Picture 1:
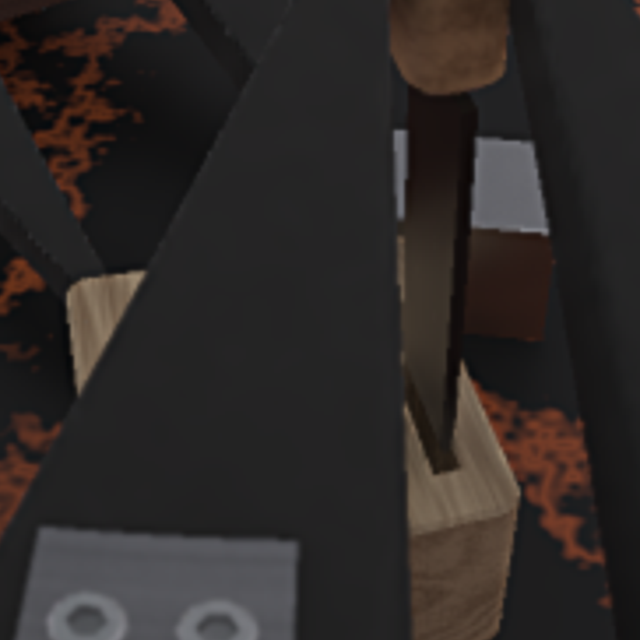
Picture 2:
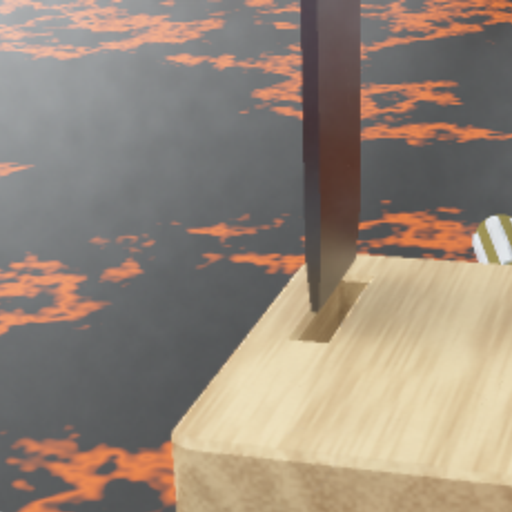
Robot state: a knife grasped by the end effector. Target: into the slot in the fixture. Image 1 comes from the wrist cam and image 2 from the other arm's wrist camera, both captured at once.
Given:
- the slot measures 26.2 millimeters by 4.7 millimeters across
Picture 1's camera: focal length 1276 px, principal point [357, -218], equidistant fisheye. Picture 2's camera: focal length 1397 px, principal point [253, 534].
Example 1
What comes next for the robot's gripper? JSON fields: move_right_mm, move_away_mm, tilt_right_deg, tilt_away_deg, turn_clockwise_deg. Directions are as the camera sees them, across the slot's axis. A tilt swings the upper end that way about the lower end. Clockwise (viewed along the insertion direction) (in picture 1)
{"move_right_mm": -0.1, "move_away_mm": 0.5, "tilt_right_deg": 0, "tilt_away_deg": 0, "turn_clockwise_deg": 0}
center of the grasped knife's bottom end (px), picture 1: [425, 402]
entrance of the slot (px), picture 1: [424, 412]
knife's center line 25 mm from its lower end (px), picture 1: [431, 303]
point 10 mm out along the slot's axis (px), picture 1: [426, 375]
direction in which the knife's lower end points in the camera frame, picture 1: [0.00, 0.93, 0.38]
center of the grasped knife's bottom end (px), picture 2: [334, 284]
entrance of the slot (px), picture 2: [333, 306]
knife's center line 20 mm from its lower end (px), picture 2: [333, 153]
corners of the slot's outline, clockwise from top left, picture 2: [339, 275], [368, 277], [326, 340], [295, 337]
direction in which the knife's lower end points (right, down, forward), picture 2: [0.04, 0.86, 0.51]
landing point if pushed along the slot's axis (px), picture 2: [334, 304]
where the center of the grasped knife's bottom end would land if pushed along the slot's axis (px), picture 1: [425, 414]
